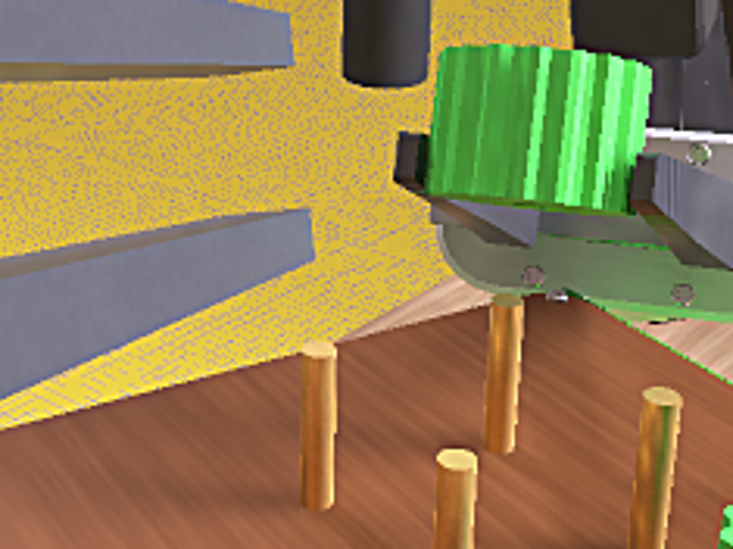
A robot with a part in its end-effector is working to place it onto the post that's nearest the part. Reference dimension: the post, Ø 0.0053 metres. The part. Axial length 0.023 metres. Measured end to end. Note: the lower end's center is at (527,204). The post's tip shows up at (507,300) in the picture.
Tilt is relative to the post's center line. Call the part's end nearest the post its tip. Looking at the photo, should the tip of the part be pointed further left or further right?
It should be pointed further right.

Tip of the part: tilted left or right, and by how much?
Left by 3°

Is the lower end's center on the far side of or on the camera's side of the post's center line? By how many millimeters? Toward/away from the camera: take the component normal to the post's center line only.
Far side, 3.4 mm

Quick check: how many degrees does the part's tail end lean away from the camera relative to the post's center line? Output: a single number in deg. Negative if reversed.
25

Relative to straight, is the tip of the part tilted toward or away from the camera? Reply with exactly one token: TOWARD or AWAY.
TOWARD
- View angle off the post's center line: 65°
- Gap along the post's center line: 15.6 mm
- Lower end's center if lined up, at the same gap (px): (513,211)
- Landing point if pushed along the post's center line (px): (521,292)
